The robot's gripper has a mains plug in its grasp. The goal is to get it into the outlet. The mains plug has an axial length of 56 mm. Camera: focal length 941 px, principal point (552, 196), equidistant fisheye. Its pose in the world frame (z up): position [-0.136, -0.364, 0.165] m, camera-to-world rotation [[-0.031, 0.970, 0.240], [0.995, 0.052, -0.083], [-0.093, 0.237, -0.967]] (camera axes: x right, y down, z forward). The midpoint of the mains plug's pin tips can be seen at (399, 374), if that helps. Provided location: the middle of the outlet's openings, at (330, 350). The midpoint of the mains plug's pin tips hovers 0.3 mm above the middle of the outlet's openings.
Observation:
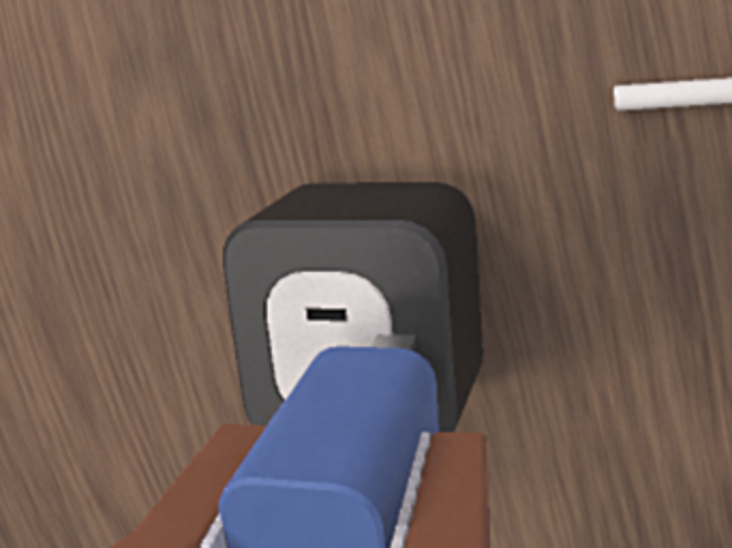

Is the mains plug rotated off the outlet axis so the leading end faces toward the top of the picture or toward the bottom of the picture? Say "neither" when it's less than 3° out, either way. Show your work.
Leading end at (399, 374)
30 mm back along its center line: (357, 465)
If it were straight, that would be at (346, 464)
The difference has a component of 0.5 px toward the bottom of the picture
At about 6.4 px/mm, that's 0.5 / 6.4 = 0.1 mm
Its tail end leans asin(0.1 / 30) = 0° that way
Answer: neither

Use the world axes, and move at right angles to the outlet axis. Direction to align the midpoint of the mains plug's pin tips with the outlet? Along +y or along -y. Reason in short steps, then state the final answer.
Move right ≈ -11.7 mm, along [-0.03, 1.00, 0.00]
Move toward the bottom of the picture ≈ -3.3 mm, along [1.00, 0.03, 0.00]
y: -11.7 × 1.0 + -3.3 × 0.03 = -11.8 mm
Answer: -y

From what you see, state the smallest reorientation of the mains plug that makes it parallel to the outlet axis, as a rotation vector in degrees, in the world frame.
[3, 0, 0]

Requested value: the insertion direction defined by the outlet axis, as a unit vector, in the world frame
[0.00, 0.00, -1.00]

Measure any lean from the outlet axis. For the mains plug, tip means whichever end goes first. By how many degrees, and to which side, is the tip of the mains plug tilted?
3° to the left

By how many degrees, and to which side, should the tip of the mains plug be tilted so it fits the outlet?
3° to the right

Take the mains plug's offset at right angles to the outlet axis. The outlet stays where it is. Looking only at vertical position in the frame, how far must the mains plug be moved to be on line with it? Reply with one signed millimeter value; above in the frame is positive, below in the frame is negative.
+3.3 mm

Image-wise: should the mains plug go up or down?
Up

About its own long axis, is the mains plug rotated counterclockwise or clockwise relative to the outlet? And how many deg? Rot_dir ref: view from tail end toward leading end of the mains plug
2° clockwise

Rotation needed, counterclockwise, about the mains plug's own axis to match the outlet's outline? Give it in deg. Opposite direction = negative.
+2

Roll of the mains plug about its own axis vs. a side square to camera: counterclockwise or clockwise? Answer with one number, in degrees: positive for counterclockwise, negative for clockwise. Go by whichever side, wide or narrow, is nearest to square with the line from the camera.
+26

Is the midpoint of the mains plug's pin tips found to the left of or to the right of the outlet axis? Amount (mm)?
11.7 mm right
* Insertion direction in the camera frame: [0.09, -0.24, 0.97]
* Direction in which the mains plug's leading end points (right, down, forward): [0.04, -0.24, 0.97]
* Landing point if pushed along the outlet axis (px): (400, 373)
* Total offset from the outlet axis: 12.2 mm
